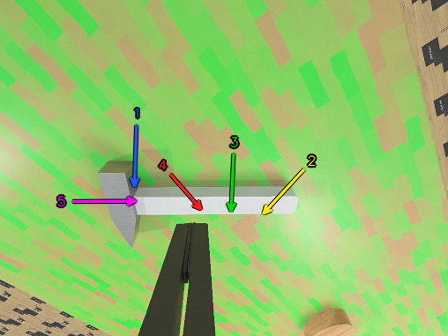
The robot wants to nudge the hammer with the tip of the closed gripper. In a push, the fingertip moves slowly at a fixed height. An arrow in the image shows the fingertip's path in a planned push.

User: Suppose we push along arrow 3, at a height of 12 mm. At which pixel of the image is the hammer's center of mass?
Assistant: (134, 200)

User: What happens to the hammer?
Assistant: It slides, and turns clockwise by about 15° (seen from above).
